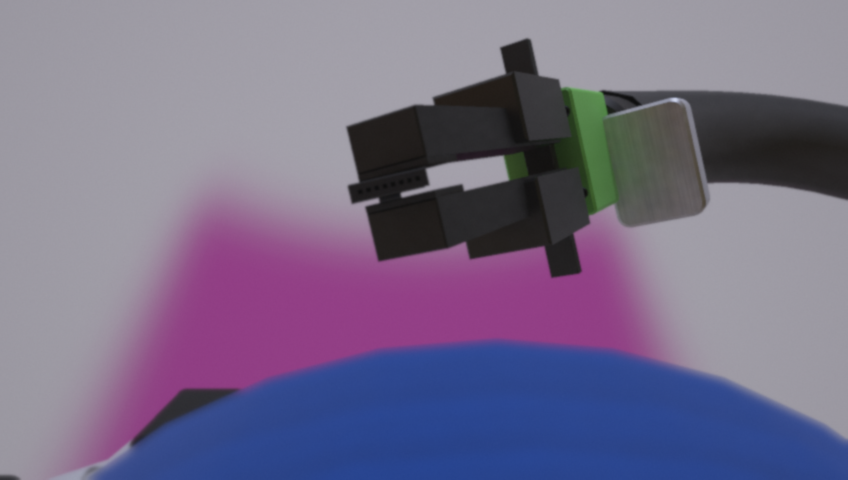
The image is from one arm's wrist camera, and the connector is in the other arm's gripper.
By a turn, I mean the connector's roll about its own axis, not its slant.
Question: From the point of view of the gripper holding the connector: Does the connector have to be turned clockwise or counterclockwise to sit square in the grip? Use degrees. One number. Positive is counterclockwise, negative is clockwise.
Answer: 0
